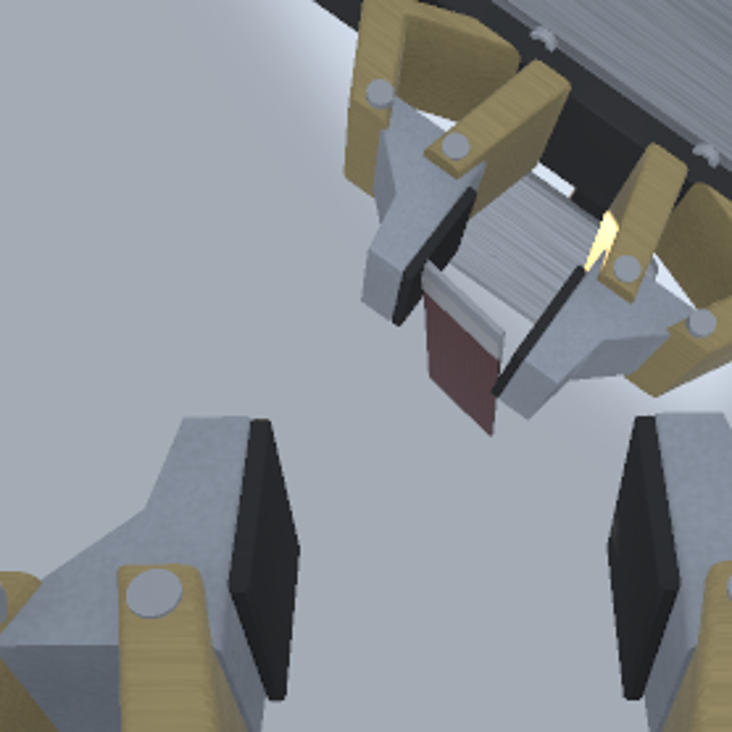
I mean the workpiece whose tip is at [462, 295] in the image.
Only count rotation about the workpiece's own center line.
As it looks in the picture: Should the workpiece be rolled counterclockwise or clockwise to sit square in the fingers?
counterclockwise

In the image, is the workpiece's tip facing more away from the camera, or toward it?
toward

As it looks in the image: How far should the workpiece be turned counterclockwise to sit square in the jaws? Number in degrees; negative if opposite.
11.5
